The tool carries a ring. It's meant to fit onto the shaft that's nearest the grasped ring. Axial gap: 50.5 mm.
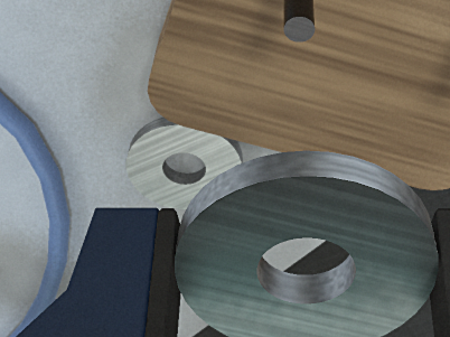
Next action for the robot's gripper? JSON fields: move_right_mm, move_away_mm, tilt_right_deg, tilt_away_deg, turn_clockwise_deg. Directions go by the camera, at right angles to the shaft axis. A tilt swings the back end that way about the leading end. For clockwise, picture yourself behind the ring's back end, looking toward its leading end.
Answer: {"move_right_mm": 0.0, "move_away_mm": -0.2, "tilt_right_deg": 0, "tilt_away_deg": 0, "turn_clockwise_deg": 0}
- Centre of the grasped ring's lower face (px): [305, 243]
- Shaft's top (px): [299, 29]
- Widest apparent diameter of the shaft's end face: 31 px
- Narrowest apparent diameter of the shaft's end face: 25 px
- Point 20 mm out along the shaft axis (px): [301, 96]
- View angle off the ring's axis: 50°
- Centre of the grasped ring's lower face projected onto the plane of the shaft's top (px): [299, 30]
